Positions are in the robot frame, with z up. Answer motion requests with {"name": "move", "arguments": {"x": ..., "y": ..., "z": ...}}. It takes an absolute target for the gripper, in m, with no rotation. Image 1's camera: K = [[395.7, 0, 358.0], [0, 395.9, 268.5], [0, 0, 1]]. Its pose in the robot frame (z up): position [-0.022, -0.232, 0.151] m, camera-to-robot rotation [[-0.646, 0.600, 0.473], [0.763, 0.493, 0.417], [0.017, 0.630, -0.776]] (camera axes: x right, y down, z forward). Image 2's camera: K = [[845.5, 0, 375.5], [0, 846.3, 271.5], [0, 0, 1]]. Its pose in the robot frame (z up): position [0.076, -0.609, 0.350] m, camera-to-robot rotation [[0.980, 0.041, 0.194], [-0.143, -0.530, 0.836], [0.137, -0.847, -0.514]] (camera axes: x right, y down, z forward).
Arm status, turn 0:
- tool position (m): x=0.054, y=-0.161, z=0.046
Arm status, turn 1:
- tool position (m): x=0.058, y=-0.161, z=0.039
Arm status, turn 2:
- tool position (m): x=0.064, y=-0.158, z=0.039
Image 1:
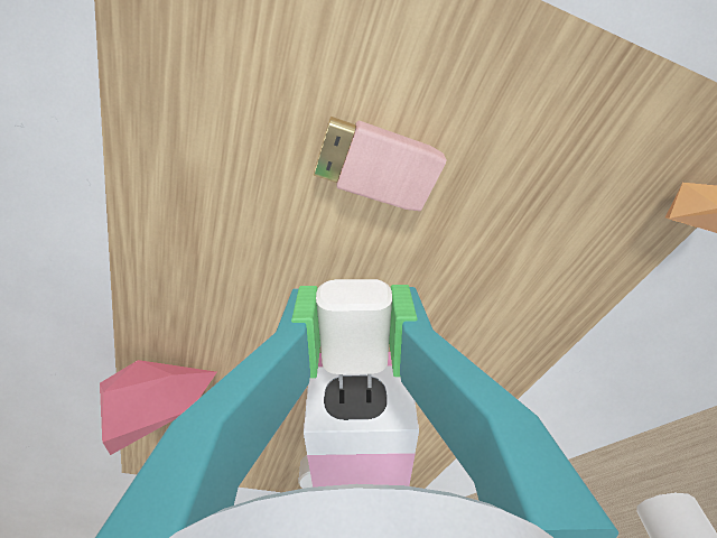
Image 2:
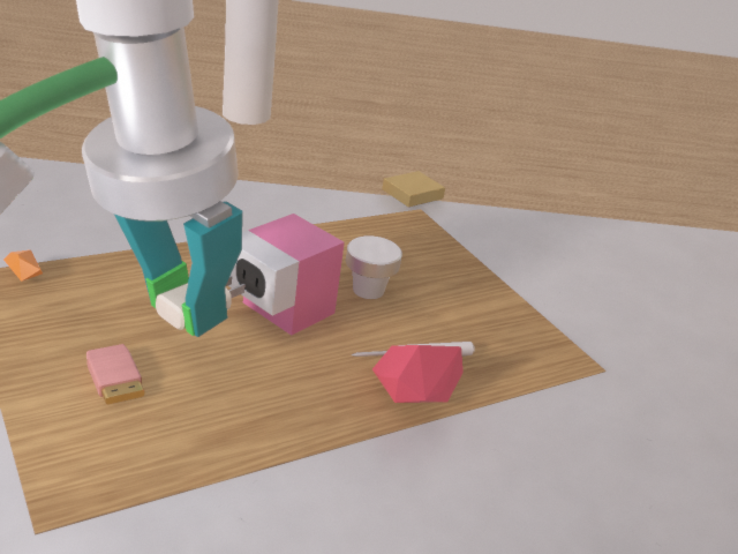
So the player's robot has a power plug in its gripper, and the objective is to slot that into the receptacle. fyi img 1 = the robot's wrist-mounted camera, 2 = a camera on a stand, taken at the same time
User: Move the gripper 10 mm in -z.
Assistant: {"name": "move", "arguments": {"x": 0.064, "y": -0.158, "z": 0.029}}
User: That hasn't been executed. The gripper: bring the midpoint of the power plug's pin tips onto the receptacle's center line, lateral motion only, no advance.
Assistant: {"name": "move", "arguments": {"x": 0.064, "y": -0.158, "z": 0.039}}
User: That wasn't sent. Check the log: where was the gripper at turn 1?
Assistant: x=0.058, y=-0.161, z=0.039
